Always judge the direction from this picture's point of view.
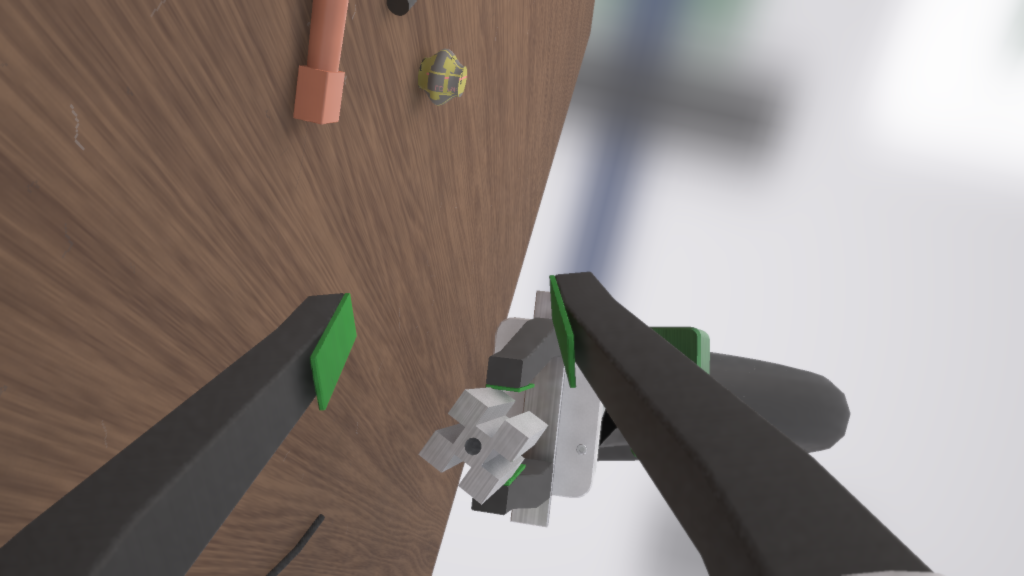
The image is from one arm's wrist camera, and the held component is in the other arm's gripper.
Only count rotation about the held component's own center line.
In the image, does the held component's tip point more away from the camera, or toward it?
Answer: Toward

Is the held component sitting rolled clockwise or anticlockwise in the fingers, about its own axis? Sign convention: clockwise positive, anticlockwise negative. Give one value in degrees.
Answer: 29
